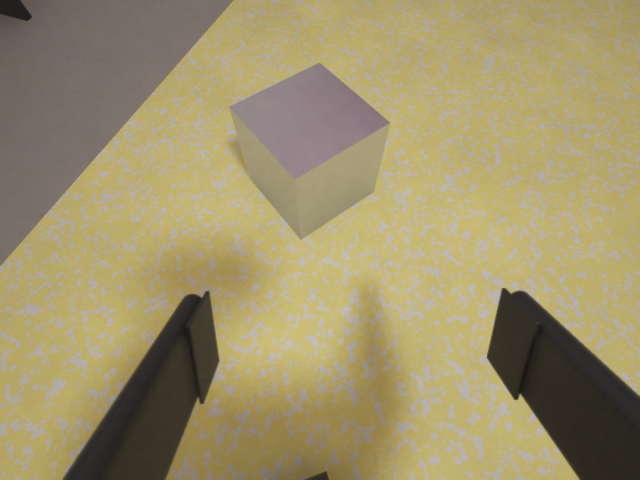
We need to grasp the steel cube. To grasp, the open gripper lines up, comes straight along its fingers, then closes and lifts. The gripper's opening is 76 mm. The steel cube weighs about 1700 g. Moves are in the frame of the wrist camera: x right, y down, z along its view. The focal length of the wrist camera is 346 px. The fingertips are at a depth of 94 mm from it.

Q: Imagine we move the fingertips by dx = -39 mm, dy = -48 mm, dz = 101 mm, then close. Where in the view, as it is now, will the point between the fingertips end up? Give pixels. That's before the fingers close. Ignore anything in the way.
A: (267, 195)

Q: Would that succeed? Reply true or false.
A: false
